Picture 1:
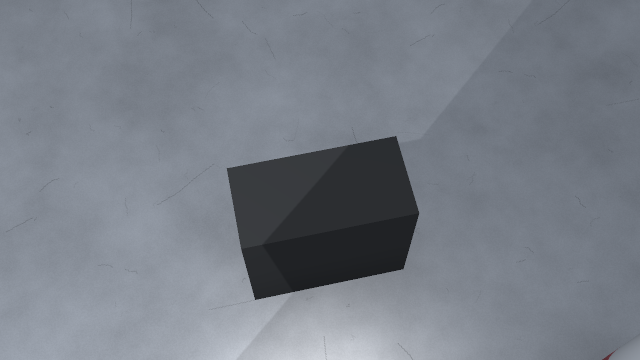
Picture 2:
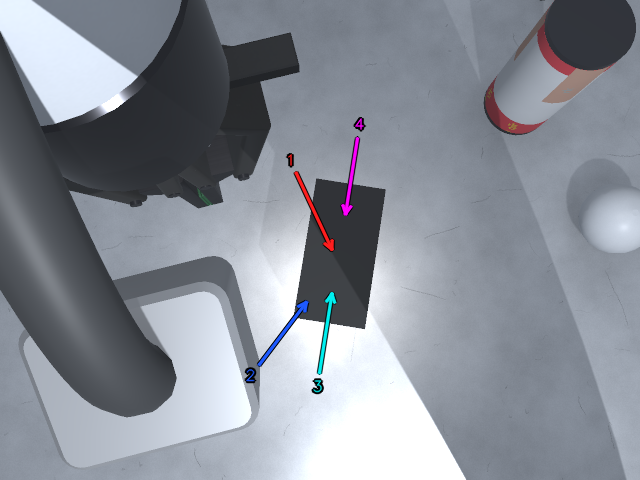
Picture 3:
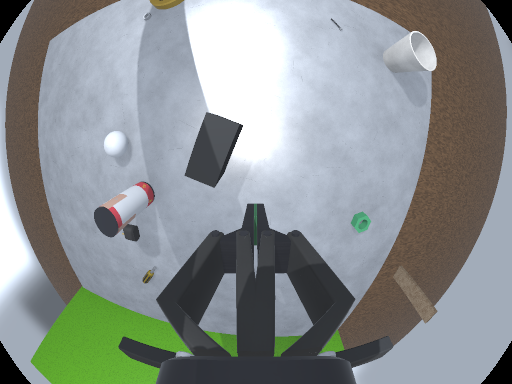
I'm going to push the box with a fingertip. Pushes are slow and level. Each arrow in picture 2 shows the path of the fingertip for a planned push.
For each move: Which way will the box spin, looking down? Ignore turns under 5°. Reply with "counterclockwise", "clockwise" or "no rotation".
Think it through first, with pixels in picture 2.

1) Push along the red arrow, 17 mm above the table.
Center of mass: (337, 258)
Path: (296, 172) to (331, 249)
Looking along the push, its line passes 1 mm left of the center of mass.
The fingertip meets that side 56° from head-on, so it slides along it, and the force ends up left of the center of mass.
That turns it clockwise.
Answer: clockwise
